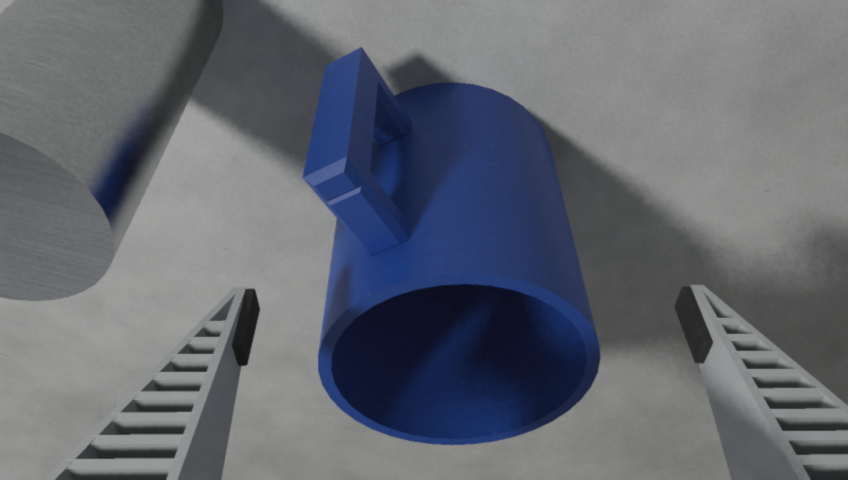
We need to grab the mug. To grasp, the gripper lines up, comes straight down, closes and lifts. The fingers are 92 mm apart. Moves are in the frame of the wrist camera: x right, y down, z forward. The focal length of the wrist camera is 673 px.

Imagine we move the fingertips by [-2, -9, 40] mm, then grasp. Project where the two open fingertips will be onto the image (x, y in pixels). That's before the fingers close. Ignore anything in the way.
[286, 252] and [617, 251]

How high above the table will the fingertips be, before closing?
57 mm

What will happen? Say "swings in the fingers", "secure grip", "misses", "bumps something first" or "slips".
secure grip
